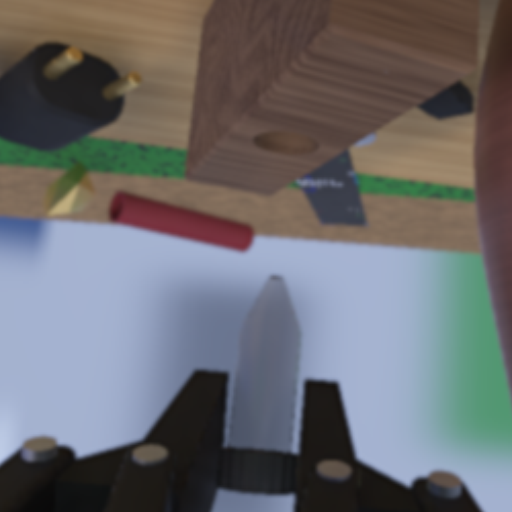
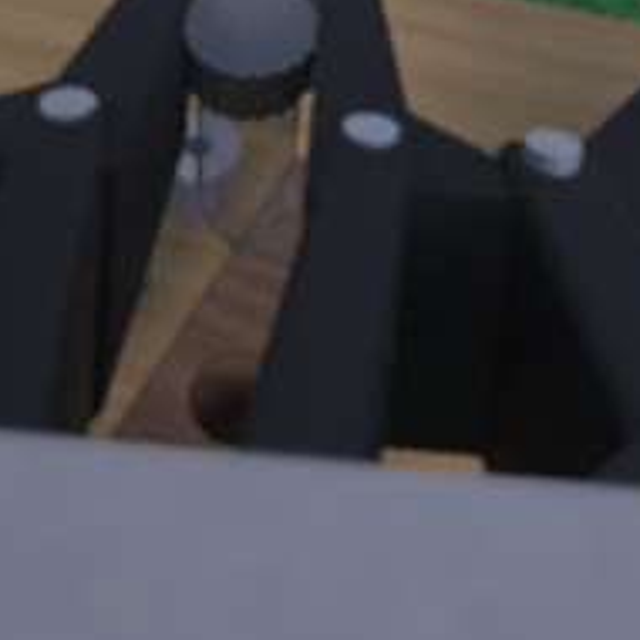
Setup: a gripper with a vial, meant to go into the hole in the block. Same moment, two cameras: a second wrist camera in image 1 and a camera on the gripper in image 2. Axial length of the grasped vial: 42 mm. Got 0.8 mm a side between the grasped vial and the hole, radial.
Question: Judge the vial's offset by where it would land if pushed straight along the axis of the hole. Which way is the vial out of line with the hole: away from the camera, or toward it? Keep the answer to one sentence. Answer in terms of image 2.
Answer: It is out of line away from the camera.
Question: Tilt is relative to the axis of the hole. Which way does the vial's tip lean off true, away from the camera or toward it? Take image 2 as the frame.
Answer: Away
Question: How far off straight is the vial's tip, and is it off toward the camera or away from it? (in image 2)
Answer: 4°, away from the camera
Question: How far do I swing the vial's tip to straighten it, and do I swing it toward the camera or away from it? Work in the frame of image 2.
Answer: 4°, toward the camera
